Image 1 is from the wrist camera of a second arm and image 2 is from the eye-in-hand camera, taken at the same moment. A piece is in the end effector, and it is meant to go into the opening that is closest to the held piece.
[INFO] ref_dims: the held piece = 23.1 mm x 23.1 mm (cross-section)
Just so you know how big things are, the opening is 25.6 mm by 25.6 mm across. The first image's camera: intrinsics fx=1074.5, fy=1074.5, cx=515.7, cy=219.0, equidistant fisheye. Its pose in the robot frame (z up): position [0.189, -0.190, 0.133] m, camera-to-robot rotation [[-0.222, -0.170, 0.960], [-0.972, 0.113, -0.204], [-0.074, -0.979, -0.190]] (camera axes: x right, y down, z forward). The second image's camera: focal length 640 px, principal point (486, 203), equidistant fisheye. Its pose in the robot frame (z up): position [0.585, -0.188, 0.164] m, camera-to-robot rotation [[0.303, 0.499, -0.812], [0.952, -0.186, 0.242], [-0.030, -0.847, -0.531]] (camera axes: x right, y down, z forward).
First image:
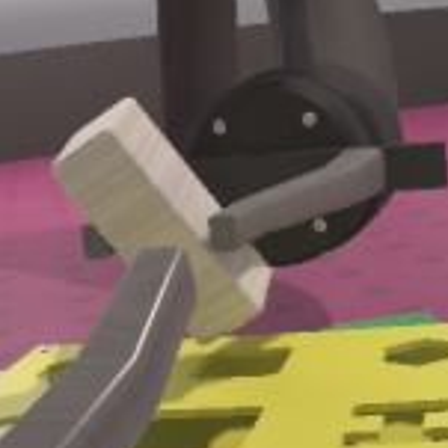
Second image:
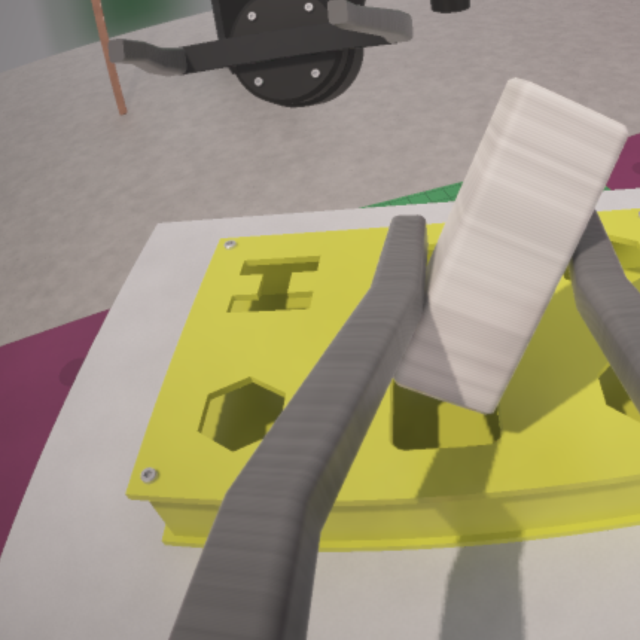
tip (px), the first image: (238, 309)
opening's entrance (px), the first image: (242, 362)
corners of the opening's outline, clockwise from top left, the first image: (211, 350), (294, 346), (276, 374), (187, 379)
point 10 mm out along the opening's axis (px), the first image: (237, 328)
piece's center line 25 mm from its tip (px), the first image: (183, 245)
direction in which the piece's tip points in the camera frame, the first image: [0.51, 0.74, 0.44]
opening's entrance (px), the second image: (444, 404)
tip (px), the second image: (440, 377)
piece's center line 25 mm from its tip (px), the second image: (485, 280)
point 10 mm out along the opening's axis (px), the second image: (441, 377)
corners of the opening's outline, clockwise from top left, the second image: (393, 370), (491, 362), (502, 441), (391, 449)
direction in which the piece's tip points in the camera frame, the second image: [-0.40, 0.90, 0.18]
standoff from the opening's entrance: 14.4 mm
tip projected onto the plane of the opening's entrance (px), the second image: (445, 417)
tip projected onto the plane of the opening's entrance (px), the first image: (245, 357)
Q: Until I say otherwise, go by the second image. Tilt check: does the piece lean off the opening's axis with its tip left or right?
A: left
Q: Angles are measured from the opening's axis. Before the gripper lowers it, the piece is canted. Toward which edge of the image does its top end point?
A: Right
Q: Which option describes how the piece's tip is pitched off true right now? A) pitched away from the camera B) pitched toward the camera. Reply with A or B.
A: B
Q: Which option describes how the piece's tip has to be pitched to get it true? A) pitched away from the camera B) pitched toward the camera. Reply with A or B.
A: A
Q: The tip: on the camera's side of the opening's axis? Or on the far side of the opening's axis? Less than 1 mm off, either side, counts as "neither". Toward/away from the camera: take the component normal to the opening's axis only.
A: camera's side
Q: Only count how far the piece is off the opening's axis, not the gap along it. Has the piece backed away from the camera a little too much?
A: No
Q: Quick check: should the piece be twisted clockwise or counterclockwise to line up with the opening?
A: counterclockwise
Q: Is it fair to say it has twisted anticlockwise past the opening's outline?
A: No
